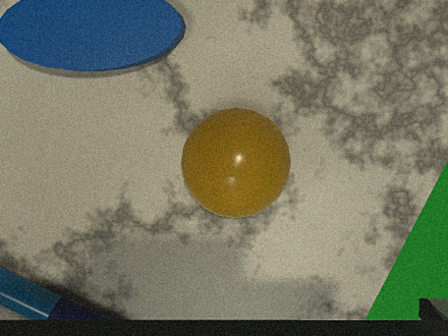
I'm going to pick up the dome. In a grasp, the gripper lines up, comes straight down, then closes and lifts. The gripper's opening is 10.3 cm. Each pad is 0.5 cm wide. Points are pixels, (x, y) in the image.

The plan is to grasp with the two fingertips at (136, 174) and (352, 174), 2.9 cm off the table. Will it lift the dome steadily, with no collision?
No
